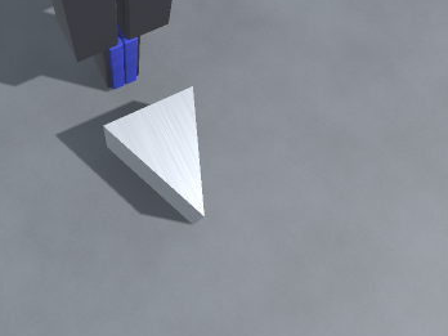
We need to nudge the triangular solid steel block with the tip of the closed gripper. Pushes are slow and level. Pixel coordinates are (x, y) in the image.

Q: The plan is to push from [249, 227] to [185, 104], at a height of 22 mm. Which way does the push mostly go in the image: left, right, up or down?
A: up

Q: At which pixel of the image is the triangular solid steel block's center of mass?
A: [163, 151]

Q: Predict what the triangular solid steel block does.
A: It slides, and turns counterclockwise by about 15° (seen from above).
